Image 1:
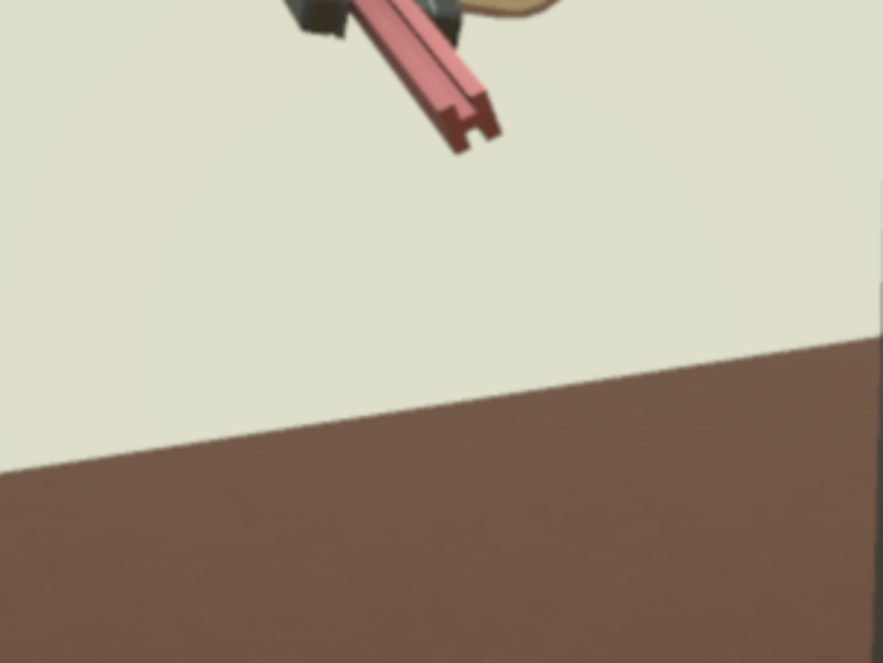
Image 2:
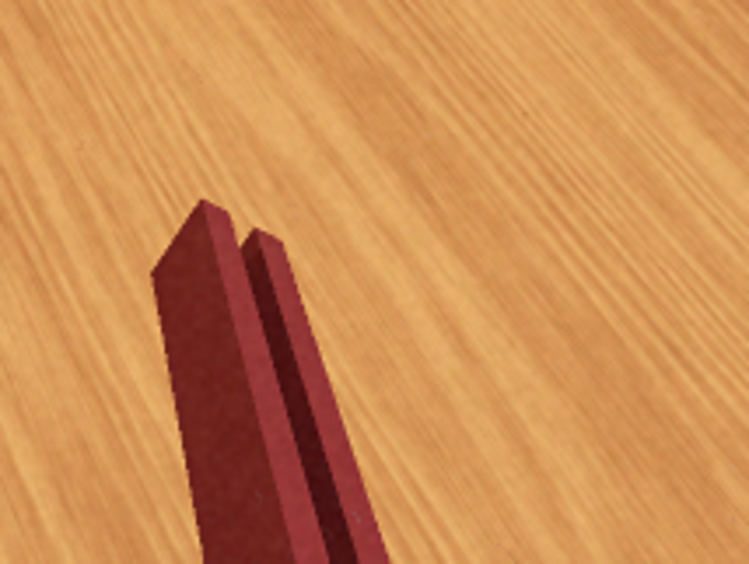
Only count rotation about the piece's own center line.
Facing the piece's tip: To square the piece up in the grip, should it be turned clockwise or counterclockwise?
clockwise
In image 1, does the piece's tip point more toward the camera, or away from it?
toward
